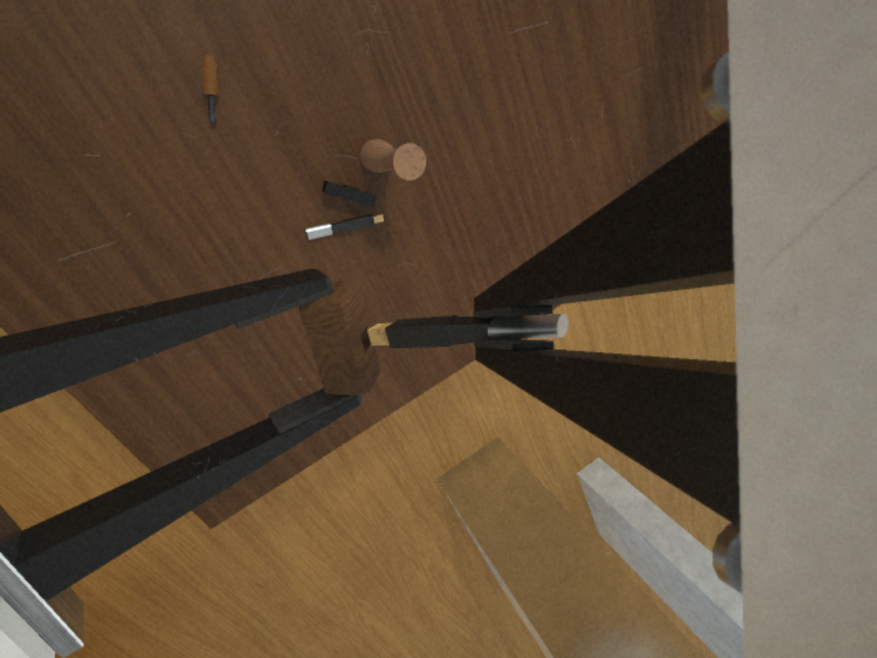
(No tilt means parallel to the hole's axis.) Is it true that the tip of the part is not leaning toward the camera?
Yes
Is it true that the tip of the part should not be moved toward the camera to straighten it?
No
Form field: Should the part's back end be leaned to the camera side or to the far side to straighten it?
The back end should be leaned 19.6° to the far side.
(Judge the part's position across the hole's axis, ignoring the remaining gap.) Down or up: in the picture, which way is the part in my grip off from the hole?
up
